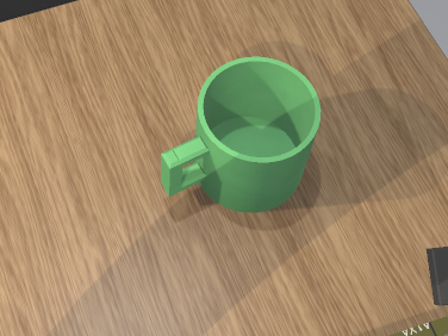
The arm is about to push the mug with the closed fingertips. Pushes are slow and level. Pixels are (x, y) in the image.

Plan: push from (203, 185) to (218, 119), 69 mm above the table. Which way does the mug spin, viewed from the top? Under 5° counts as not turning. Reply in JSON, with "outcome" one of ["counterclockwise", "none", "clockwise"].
{"outcome": "clockwise"}

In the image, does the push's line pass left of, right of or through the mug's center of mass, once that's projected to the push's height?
Left of it
